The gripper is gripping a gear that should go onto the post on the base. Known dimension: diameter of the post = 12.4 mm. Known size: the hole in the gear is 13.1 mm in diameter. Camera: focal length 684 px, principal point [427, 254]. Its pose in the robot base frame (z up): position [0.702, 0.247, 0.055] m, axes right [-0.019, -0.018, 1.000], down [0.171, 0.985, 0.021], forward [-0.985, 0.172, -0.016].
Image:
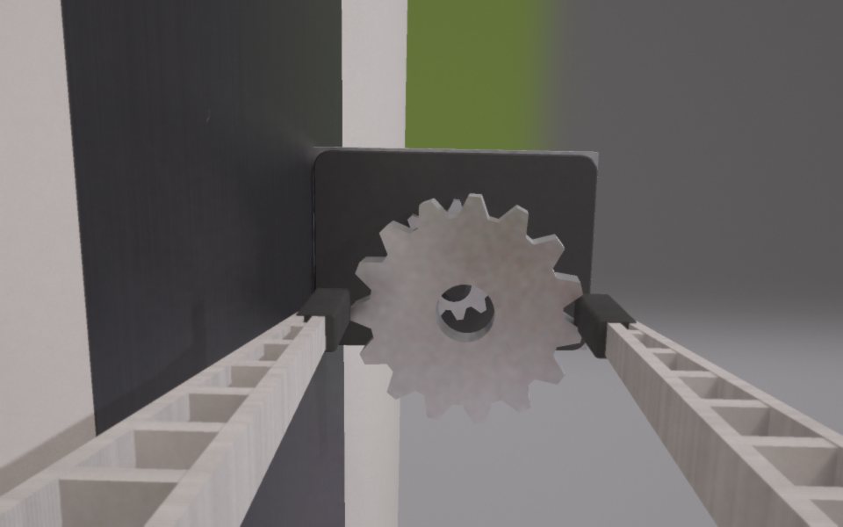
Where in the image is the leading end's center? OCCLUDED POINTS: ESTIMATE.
[466, 305]

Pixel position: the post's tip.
[454, 286]

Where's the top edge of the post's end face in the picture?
[454, 274]

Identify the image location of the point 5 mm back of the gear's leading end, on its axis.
[465, 311]

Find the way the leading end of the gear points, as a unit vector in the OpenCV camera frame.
[0.11, -0.17, 0.98]

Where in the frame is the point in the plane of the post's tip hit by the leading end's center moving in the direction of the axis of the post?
[457, 247]

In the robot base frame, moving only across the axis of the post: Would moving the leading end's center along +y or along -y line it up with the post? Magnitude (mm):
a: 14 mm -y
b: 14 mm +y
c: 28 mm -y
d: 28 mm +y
b

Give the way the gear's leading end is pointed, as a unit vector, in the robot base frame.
[-1.00, 0.00, 0.09]

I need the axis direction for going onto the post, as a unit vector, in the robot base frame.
[-1.00, 0.00, 0.00]

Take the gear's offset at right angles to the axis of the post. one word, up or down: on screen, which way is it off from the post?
up

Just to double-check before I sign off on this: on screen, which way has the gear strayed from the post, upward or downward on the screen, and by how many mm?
Upward, 14 mm

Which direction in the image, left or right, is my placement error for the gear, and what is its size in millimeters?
Right, 1 mm

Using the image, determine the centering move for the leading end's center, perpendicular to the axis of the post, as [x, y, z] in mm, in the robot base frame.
[0.0, 13.9, -0.9]

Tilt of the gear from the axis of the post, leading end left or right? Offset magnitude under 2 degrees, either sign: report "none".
Right

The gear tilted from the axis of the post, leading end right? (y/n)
Yes

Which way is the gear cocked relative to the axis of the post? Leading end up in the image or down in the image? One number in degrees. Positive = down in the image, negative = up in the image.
0
